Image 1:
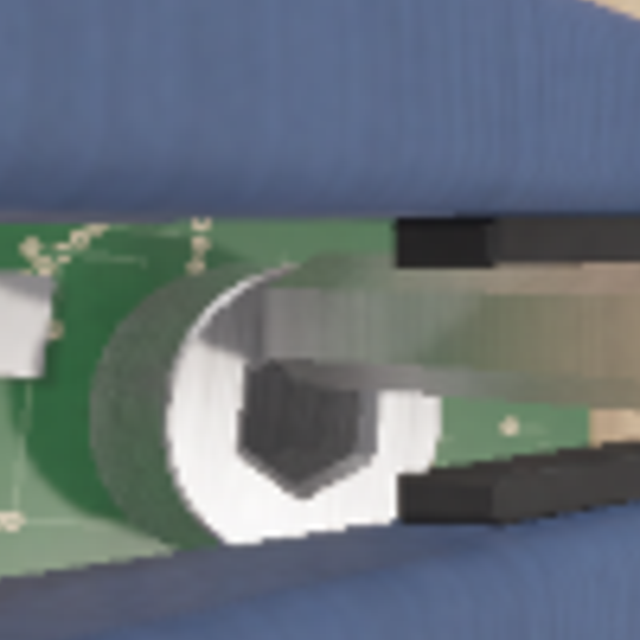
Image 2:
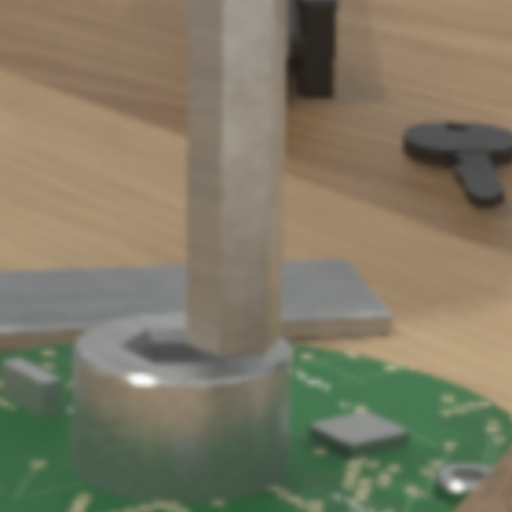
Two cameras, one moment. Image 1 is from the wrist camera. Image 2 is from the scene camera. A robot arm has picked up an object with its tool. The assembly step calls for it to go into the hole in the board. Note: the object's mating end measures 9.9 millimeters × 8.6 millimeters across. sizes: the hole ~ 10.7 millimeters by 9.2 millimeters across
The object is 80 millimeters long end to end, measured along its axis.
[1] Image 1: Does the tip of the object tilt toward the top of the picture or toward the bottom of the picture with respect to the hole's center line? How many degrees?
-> 1° up

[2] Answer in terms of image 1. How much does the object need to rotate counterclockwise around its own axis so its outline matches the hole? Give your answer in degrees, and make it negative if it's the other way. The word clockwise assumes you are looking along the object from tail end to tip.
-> -8

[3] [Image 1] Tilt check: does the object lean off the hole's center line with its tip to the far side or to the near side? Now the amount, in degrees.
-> 0°

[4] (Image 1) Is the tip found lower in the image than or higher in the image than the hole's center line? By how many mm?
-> 7.0 mm higher
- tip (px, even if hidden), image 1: [315, 319]
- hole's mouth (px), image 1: [310, 414]
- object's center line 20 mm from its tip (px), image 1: [459, 325]
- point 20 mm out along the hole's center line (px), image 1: [452, 421]
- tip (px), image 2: [233, 346]
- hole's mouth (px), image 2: [183, 345]
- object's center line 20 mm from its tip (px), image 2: [236, 154]
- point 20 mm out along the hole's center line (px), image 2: [187, 157]
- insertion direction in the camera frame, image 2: [-0.05, 0.96, 0.26]
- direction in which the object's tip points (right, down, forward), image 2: [-0.03, 0.97, 0.25]
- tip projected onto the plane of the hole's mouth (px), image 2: [232, 362]
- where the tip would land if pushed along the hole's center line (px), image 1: [304, 319]
